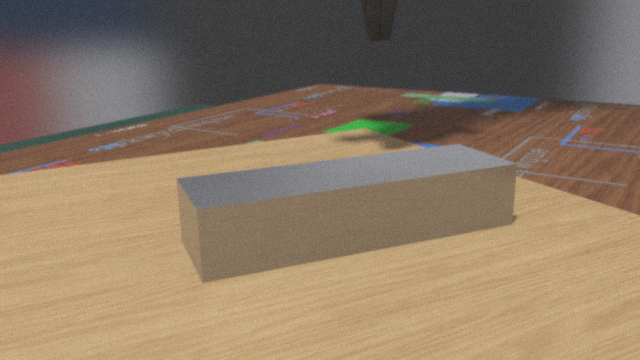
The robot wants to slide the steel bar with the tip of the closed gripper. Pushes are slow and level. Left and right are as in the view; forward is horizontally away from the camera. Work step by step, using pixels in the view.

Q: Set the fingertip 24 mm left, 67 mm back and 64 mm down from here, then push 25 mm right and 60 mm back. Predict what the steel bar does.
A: Center of mass: [351, 202]
Path: [345, 165] to [406, 199]
Looking along the push, its line passes 24 mm left of the center of mass.
Pushing on the left turns it clockwise.
Answer: It slides, and turns clockwise by about 25° (seen from above).
